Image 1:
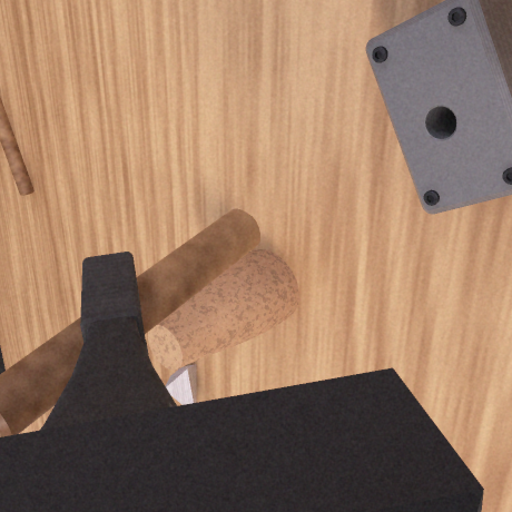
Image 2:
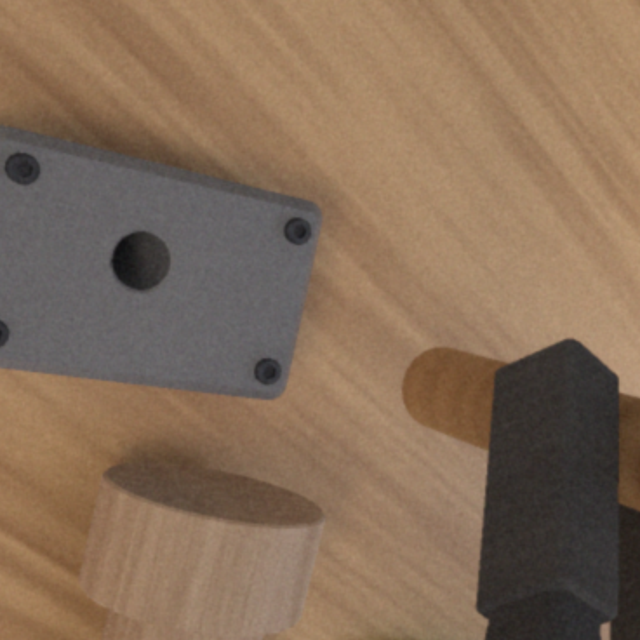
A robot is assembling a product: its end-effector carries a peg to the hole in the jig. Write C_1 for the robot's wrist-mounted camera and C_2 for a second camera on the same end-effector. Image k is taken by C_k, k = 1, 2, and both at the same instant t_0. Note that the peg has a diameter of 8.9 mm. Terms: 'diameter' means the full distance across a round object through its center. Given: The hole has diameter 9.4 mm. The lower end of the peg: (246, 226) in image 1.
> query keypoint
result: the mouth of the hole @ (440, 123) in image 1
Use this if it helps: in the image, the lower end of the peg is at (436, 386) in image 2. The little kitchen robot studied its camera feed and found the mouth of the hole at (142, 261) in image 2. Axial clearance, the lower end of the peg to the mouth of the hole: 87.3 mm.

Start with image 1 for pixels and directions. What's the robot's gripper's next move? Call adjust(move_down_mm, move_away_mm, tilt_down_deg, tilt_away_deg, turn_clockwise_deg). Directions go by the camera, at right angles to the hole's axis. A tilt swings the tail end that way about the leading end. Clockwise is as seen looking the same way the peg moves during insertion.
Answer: adjust(-1.8, 0.2, -8, -5, 0)

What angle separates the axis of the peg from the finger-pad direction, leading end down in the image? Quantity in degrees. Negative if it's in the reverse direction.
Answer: -8.8
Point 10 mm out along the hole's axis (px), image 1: (423, 131)
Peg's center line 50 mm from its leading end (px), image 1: (48, 374)
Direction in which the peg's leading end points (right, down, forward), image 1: [0.65, -0.50, 0.57]
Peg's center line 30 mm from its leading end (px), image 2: (583, 434)
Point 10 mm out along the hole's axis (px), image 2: (167, 271)
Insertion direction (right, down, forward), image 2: [-0.65, -0.25, 0.71]
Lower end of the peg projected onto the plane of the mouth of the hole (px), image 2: (131, 261)
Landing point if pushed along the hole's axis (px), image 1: (443, 128)
